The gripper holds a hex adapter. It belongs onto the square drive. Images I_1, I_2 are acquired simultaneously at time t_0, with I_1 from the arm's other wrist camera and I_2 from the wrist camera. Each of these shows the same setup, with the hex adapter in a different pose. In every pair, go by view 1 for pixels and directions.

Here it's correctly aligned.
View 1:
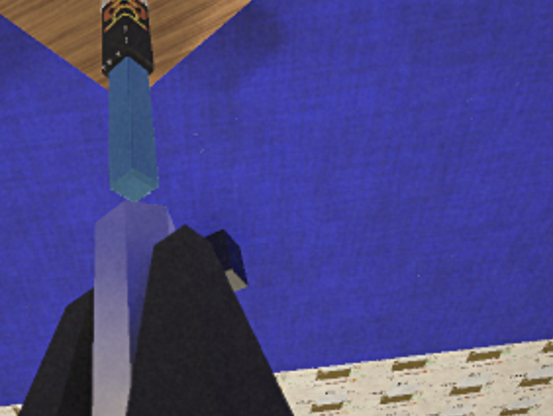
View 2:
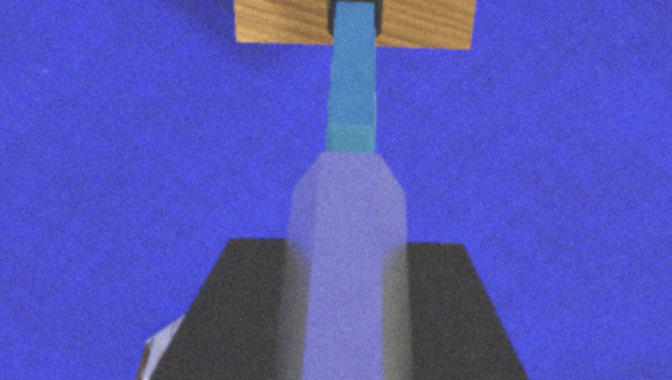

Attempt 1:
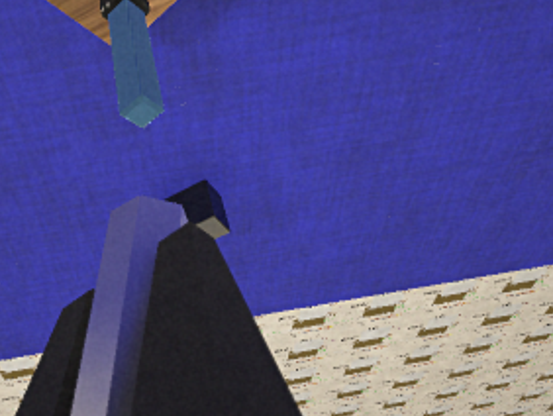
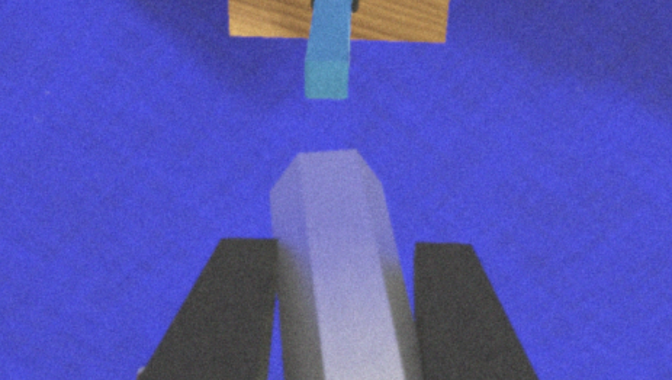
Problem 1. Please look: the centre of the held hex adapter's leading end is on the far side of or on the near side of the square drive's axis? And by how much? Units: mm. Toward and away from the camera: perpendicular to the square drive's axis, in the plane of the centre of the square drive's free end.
far side, 0.2 mm

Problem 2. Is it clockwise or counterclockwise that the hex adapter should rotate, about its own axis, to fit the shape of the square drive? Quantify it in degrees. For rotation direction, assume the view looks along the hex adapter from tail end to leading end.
0°

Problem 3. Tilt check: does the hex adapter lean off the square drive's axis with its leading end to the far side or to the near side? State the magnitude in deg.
far side, 1°

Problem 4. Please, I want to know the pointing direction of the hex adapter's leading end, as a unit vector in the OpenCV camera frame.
[0.09, -0.69, 0.72]

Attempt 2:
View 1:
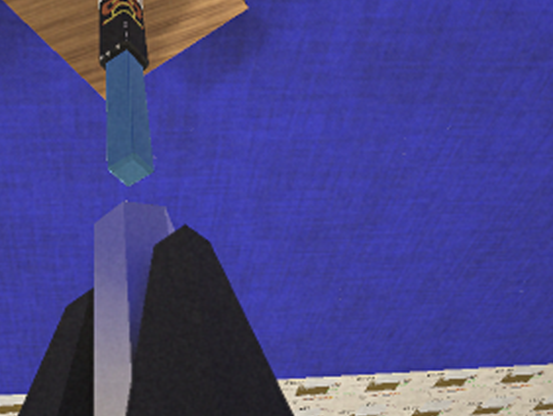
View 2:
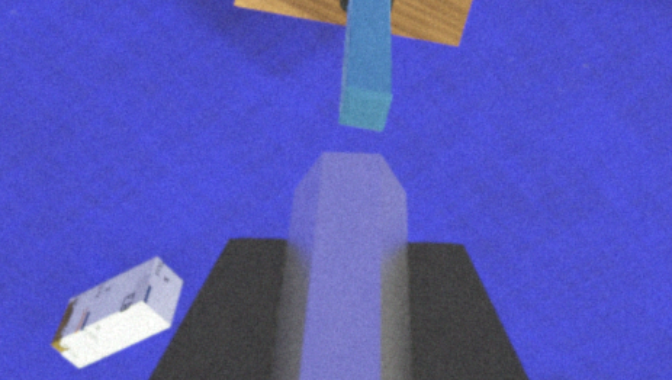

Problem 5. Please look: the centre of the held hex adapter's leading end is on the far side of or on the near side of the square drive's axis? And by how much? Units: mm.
near side, 1.9 mm

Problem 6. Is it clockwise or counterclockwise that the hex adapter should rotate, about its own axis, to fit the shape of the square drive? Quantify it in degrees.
clockwise, 9°

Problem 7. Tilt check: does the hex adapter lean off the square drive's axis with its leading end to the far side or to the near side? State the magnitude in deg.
0°

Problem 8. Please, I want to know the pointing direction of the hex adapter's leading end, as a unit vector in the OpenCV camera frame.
[-0.09, -0.64, 0.77]

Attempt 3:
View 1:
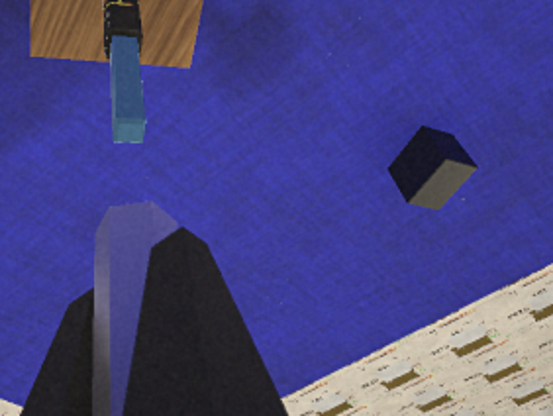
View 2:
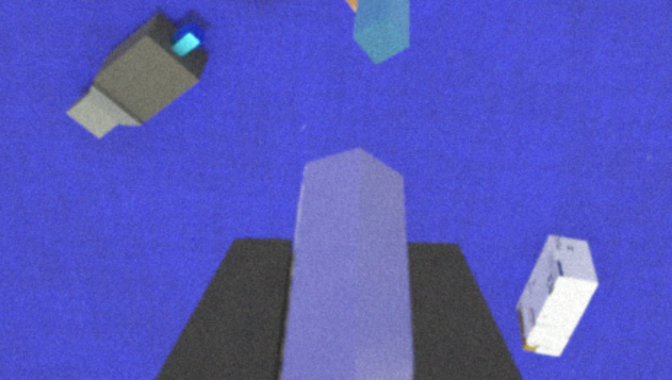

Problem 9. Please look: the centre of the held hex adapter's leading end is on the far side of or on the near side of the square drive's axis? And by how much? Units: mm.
near side, 4.0 mm

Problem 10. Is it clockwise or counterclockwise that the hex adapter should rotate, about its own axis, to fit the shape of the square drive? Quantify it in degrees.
counterclockwise, 15°

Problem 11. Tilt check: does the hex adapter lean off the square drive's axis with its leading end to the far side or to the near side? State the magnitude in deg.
near side, 3°

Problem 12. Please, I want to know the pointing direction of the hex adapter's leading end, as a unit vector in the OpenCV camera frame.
[-0.08, -0.64, 0.76]
